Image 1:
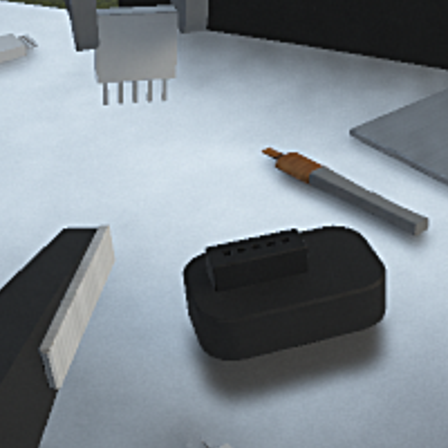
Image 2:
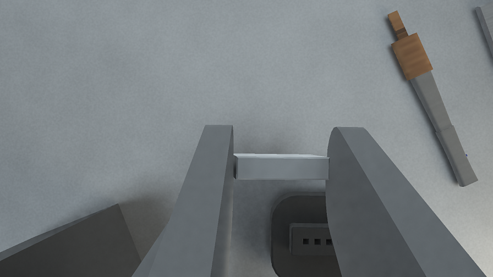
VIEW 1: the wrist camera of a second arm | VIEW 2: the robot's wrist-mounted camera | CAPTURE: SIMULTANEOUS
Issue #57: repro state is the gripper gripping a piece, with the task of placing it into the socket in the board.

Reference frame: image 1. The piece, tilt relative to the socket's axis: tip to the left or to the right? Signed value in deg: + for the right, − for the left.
-7
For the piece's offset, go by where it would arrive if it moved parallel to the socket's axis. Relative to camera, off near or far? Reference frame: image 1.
Far
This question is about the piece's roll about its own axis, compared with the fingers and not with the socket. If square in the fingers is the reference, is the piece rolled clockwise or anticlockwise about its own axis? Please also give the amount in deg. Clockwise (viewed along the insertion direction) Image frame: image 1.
0 degrees
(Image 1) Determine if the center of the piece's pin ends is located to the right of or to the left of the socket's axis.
left
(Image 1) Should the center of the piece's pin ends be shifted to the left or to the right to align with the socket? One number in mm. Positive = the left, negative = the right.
-24
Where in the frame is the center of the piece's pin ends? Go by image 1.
(135,102)
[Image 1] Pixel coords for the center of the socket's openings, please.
(256,246)
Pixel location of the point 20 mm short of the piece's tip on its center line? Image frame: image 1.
(135,21)
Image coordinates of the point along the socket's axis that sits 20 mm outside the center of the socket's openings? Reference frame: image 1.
(250,171)
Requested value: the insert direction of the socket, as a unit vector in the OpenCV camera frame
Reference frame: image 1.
[-0.01, 0.86, 0.51]
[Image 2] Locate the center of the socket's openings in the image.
(328,242)
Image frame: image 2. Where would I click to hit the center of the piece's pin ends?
(266,162)
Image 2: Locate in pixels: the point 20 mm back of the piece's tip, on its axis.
(281,167)
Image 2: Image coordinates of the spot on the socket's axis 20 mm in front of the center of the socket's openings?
(341,258)
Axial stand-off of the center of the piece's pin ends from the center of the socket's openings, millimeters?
29 mm
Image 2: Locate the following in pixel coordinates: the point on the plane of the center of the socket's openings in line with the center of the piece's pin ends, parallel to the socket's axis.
(262,157)
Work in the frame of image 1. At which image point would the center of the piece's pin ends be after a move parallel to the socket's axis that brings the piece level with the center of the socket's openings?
(149,209)
